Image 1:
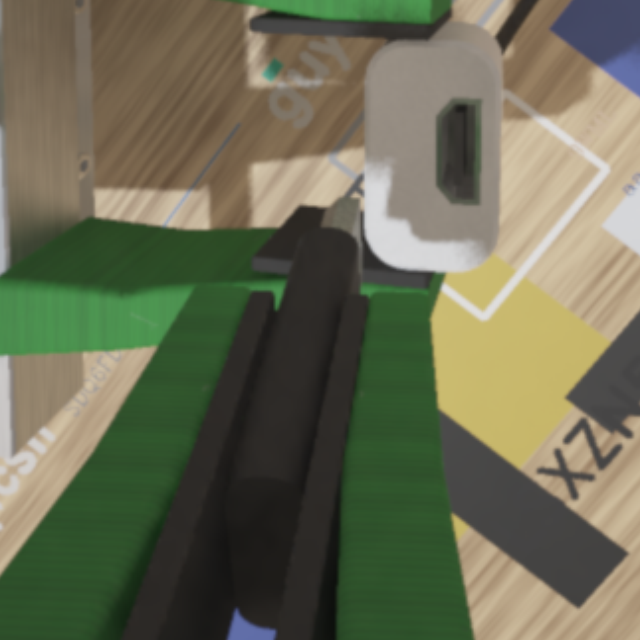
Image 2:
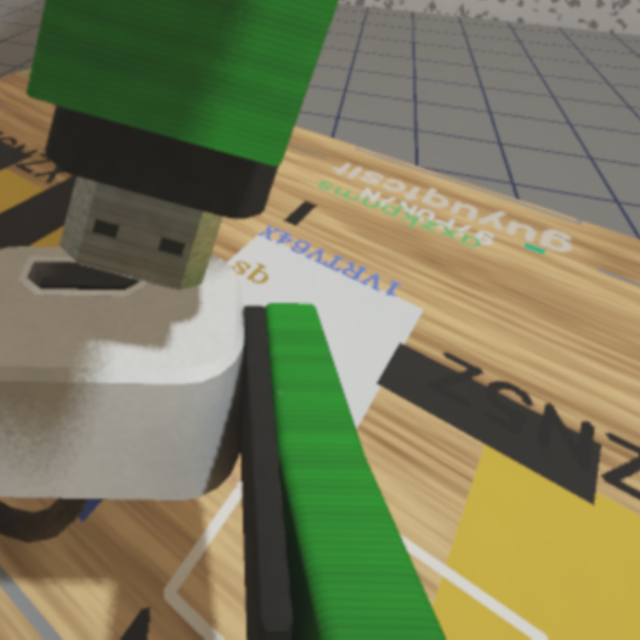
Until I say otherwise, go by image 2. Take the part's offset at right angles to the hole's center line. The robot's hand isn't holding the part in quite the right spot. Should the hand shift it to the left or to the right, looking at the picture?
It should shift it to the left.
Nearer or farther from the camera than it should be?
nearer
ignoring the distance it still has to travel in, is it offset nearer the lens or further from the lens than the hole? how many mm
nearer the lens, 15 mm
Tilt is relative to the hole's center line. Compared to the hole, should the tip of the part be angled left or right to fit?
Right.
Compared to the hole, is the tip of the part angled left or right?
Left.
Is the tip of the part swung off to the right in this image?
No.
